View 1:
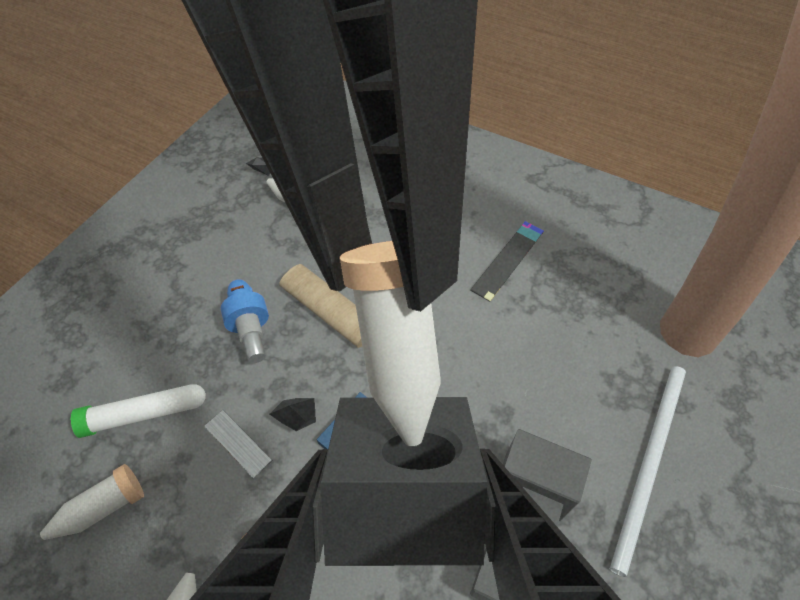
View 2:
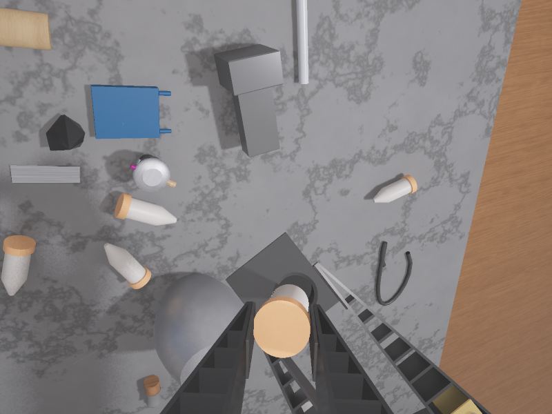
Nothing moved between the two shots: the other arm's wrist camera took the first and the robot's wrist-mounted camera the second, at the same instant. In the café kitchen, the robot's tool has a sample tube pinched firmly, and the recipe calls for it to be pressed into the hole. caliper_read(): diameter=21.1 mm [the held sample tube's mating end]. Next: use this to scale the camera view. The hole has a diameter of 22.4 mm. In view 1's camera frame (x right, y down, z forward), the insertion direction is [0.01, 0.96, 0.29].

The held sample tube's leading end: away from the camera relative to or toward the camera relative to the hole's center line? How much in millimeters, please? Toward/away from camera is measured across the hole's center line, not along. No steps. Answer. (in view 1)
1 mm away
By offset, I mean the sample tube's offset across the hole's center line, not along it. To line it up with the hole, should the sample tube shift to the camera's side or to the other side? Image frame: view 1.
the camera's side
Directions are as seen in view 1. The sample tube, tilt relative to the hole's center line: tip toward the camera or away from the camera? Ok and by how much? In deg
0.8° away
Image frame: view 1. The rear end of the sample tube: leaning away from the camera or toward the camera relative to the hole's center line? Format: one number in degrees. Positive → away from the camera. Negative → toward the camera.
-0.8
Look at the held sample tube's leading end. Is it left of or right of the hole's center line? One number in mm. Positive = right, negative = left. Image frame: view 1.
-2
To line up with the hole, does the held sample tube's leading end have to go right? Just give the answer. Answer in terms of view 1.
Yes
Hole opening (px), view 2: (295,294)
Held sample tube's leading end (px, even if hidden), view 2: (291,294)
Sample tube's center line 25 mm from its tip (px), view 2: (288,306)
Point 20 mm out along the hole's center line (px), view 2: (296,300)
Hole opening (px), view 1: (418,445)
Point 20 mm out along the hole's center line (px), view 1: (419,384)
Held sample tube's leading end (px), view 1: (413,441)
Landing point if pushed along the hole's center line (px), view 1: (413,442)
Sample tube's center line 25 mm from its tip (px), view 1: (402,366)
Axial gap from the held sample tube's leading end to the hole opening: 0 mm
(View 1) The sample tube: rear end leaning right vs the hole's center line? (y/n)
No
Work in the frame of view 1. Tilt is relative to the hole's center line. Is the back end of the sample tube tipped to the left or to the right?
left
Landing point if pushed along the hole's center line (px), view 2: (291,294)
